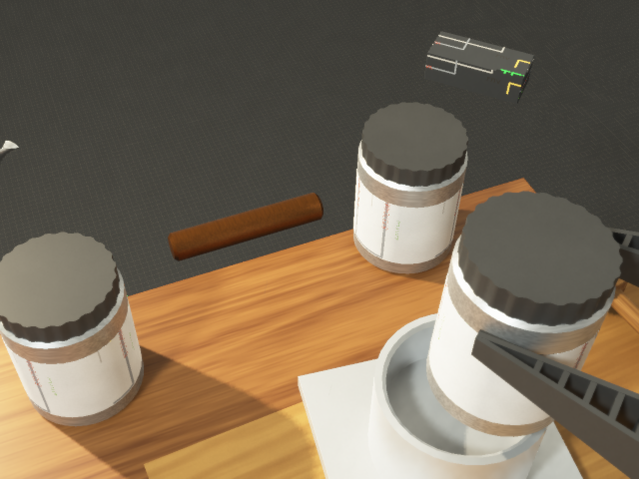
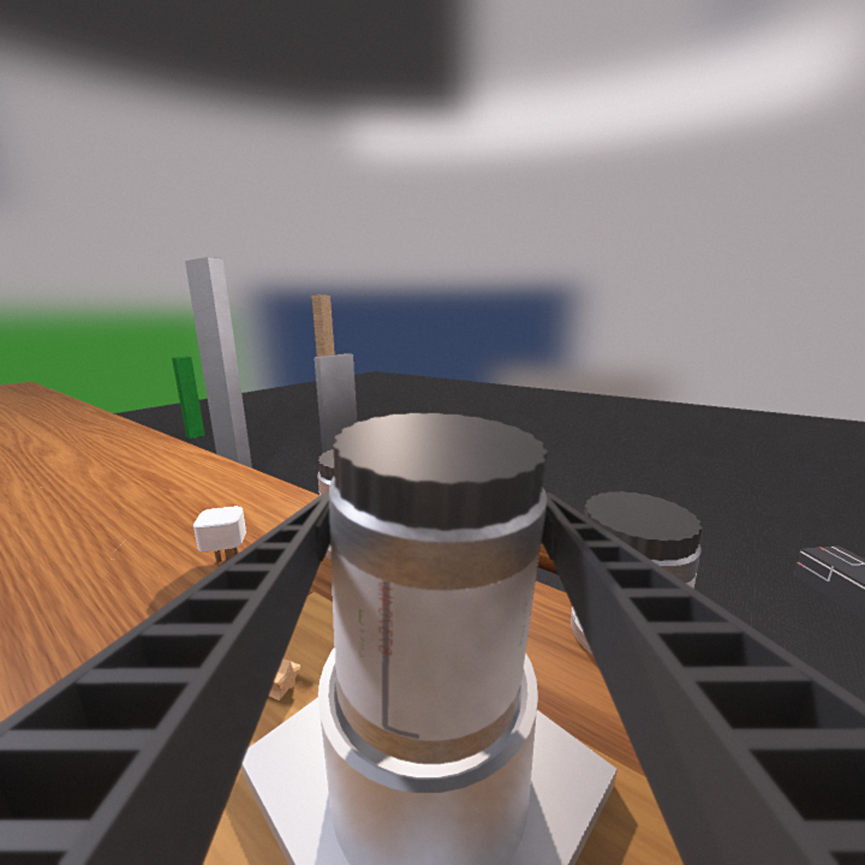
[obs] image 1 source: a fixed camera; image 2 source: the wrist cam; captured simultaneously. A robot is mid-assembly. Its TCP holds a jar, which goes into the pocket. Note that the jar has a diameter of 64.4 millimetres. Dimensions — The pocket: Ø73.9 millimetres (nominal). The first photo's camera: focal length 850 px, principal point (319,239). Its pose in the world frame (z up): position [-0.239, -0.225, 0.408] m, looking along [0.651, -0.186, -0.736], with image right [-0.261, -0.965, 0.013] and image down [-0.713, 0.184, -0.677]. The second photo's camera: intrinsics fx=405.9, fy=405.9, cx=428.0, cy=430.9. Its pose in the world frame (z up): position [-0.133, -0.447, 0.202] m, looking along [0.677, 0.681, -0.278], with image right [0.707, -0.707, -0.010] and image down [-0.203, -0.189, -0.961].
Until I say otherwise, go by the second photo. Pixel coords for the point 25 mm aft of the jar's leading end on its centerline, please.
(430,614)

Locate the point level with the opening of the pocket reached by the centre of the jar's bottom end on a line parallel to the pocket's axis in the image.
(428,703)

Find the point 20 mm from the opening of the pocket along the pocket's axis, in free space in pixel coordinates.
(427,631)

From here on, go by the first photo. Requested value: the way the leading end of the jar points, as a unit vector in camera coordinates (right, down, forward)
[-0.06, 0.70, 0.71]

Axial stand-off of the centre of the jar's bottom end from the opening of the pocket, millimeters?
15 mm

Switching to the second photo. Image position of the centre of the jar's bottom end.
(428,671)

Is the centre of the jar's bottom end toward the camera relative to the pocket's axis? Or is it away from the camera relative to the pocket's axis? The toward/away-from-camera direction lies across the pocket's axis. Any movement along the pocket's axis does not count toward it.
Toward

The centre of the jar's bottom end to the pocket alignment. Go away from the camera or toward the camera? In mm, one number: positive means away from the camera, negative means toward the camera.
13

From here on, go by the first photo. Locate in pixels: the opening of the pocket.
(463,383)

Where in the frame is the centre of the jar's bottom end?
(495,377)

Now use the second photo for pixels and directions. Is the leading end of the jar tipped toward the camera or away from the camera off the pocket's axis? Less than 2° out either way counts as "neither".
neither

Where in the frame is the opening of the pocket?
(427,672)

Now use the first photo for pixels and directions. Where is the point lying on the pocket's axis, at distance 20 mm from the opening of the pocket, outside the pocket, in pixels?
(469,359)

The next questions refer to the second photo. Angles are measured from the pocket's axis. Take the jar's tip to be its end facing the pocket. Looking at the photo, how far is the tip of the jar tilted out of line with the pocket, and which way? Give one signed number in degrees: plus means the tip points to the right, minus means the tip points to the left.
-3°

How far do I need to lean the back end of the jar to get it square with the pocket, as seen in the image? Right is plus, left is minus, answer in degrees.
-3°

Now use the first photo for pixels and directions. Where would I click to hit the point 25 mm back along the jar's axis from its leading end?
(507,344)

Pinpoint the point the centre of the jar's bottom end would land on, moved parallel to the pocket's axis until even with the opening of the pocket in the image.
(490,395)

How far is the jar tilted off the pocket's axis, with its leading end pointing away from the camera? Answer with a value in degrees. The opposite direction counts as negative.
-3

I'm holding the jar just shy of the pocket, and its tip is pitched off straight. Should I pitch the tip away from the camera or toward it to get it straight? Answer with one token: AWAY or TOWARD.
AWAY
